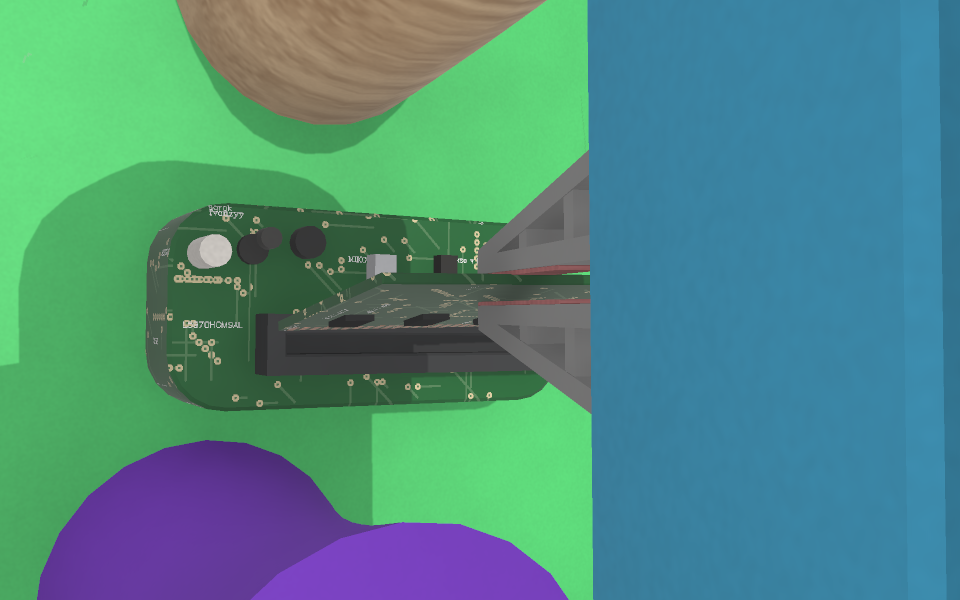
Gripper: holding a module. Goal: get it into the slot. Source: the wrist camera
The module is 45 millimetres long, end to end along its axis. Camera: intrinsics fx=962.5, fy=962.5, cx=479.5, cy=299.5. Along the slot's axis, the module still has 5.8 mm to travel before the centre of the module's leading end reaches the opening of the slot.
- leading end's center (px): [418, 323]
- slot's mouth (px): [426, 344]
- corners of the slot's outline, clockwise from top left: [288, 334], [545, 335], [544, 352], [287, 354]
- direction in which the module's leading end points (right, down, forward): [-0.49, 0.17, 0.85]
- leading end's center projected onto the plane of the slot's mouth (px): [404, 323]
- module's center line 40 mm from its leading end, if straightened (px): [537, 325]
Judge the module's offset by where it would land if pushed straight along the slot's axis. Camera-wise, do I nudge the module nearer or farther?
farther
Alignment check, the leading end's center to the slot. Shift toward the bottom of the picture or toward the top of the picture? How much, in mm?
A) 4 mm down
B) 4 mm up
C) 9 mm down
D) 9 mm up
A
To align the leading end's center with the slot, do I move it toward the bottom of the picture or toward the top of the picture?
down
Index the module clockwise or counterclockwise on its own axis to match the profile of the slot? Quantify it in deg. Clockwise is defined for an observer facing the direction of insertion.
clockwise, 1.3°
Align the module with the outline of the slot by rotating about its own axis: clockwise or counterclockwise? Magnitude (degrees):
clockwise, 1.3°
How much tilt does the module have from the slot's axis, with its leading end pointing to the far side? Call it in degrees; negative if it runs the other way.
1.2
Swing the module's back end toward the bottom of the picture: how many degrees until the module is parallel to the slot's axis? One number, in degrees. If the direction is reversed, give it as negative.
8.8
